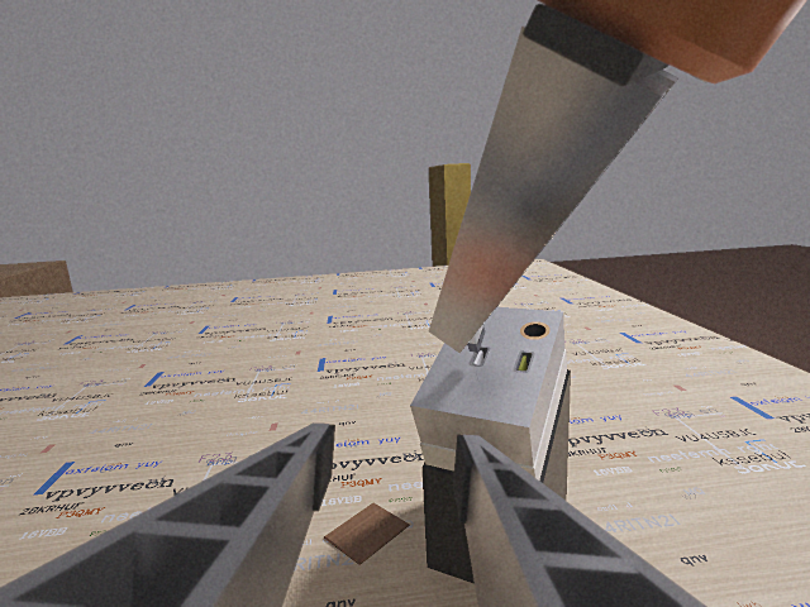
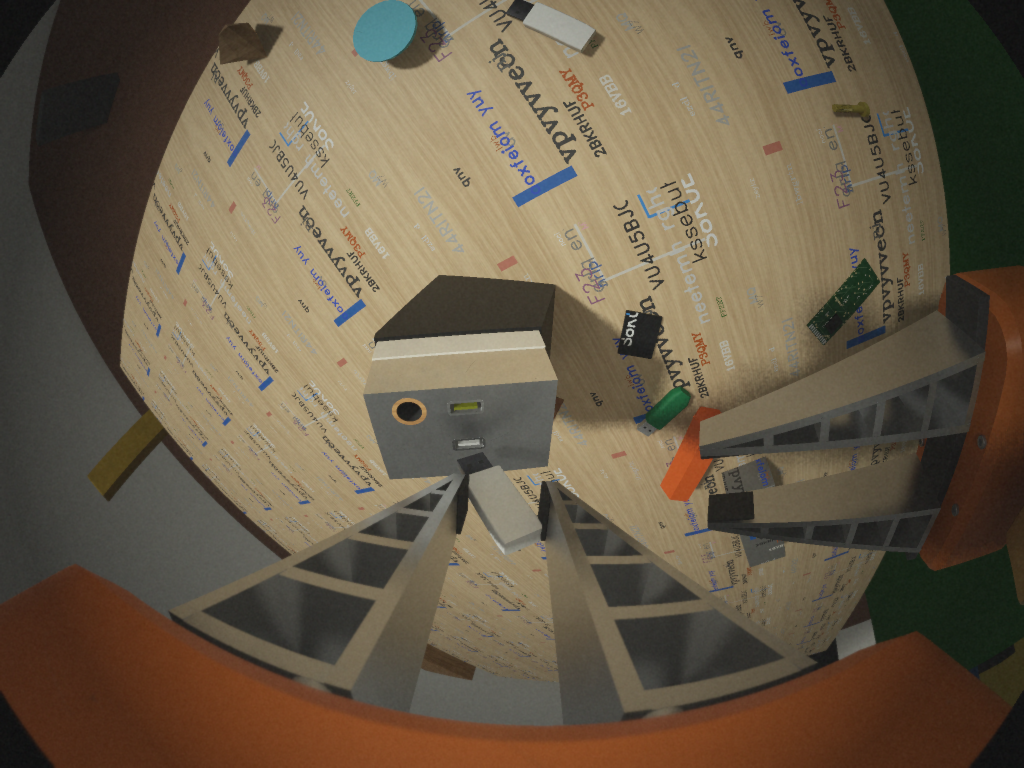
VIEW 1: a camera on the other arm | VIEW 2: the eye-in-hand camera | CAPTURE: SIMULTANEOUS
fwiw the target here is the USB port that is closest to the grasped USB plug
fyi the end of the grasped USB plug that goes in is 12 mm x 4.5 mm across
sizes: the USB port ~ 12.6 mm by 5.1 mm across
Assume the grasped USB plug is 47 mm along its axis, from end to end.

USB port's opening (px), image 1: (479, 356)
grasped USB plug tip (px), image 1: (477, 341)
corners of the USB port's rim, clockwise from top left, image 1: (478, 347), (488, 348), (480, 365), (470, 364)
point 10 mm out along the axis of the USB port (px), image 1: (476, 340)
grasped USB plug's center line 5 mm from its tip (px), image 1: (475, 335)
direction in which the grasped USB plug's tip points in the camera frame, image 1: [0.27, 0.56, 0.78]
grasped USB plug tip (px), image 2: (470, 459)
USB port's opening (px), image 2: (468, 444)
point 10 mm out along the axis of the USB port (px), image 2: (470, 461)
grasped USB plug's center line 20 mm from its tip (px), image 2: (490, 490)
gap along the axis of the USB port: 9 mm
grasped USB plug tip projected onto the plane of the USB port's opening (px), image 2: (468, 444)
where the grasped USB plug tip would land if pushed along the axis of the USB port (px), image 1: (480, 356)
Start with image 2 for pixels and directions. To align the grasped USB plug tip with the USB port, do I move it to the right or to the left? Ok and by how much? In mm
0 mm
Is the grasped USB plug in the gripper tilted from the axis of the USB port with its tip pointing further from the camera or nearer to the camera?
further
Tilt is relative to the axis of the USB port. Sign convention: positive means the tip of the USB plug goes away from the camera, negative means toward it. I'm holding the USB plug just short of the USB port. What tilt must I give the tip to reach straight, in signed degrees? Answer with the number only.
-4.8
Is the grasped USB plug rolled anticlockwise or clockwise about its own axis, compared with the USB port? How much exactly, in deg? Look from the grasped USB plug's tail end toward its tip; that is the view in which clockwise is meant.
2.5° clockwise
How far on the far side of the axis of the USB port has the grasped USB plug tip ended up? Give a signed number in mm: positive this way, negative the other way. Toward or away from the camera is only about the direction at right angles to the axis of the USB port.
0
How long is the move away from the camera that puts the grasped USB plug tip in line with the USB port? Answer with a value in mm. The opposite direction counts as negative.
0
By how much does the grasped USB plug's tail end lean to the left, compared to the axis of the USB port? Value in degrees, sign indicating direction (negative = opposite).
-19.7
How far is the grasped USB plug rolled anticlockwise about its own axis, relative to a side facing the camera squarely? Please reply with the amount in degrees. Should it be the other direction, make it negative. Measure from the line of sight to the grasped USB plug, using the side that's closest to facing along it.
-20.9
